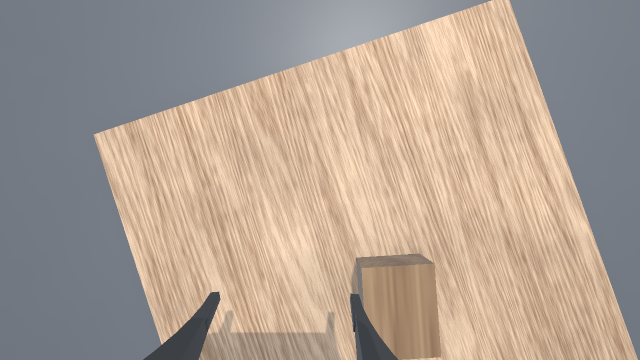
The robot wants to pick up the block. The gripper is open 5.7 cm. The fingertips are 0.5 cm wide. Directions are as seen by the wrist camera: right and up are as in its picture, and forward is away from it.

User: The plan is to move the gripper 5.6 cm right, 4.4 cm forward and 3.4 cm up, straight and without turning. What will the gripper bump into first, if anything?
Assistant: Nothing
